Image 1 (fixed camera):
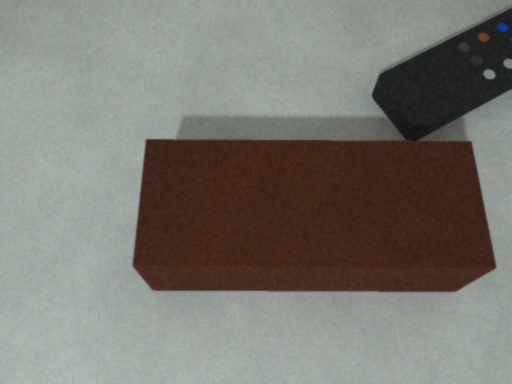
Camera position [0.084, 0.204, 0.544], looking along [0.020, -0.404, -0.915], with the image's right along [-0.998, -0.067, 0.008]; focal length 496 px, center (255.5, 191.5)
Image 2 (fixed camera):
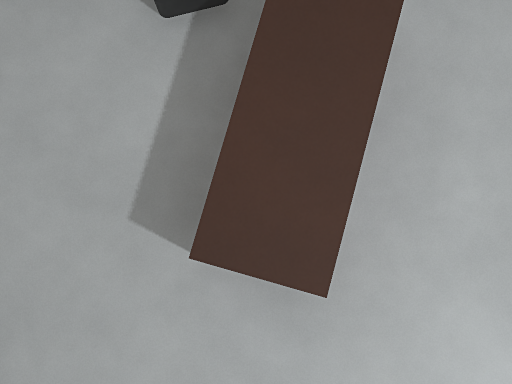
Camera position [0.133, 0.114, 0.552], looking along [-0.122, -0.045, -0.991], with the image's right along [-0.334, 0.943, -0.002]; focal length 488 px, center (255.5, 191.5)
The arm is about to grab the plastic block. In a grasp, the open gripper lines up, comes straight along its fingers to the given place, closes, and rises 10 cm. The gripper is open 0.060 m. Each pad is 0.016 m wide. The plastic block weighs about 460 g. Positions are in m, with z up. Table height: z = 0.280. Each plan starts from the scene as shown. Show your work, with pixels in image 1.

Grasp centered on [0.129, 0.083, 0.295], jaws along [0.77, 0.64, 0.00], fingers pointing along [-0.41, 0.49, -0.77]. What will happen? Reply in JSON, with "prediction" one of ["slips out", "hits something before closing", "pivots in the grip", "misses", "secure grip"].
Open fingertips: [140, 197] and [230, 141]
Their height above the table: 0.015 m
Way in: clear.
The fingers overlap it by 0.023 m from their tips.
They meet a corner or a slope.
That's too steep for friction to hold.
Answer: {"prediction": "slips out"}

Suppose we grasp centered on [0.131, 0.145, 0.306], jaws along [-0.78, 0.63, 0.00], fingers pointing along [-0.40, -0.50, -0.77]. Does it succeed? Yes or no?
Open fingertips: [124, 232] and [207, 314]
Their height above the table: 0.026 m
Way in: clear.
The fingers overlap it by 0.024 m from their tips.
They meet a corner or a slope.
That's too steep for friction to hold.
Answer: No
